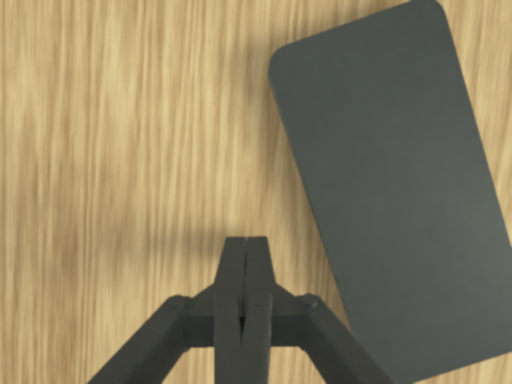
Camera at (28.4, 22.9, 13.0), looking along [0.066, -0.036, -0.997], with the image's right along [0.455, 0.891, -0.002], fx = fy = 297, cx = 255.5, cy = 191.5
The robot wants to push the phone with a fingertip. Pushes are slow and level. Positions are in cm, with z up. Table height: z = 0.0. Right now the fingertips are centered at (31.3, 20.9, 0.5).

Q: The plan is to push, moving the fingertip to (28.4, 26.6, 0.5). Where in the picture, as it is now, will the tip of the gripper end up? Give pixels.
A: (335, 129)

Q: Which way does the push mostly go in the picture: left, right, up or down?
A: up

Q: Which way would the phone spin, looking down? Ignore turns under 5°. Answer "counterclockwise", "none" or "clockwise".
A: clockwise

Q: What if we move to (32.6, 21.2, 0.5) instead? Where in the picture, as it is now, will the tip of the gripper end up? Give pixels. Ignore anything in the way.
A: (265, 273)

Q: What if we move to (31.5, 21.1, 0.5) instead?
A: (251, 252)

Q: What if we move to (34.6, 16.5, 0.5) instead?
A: (190, 358)

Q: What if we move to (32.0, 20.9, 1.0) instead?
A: (254, 268)

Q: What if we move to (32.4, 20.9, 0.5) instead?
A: (258, 271)
